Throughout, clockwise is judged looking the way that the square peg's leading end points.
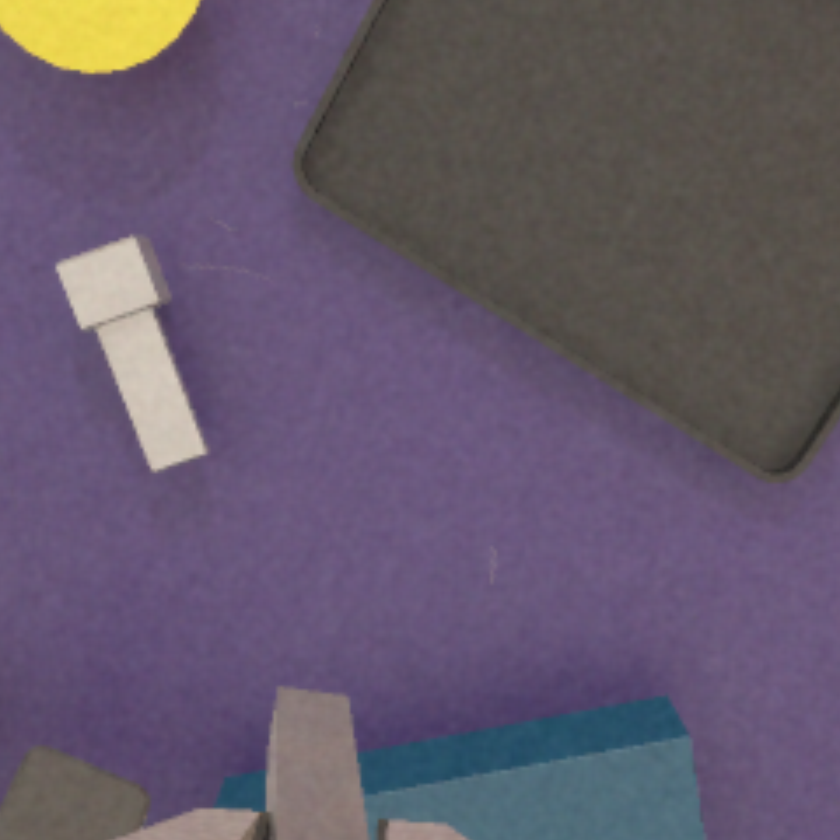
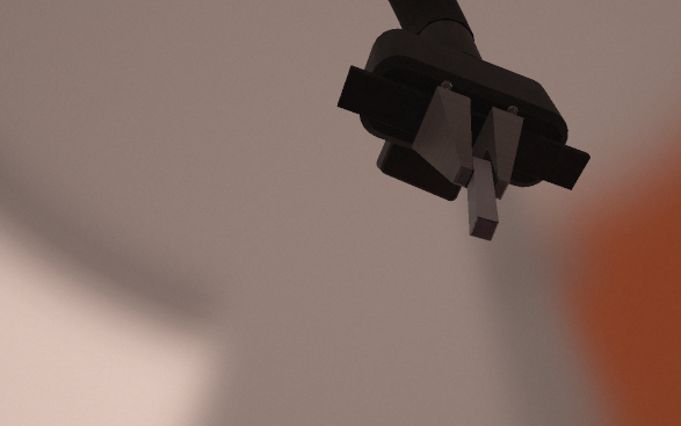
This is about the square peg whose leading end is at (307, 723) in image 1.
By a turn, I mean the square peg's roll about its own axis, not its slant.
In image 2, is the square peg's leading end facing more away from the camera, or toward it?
toward

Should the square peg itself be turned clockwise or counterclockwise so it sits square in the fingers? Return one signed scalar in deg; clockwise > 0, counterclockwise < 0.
-6
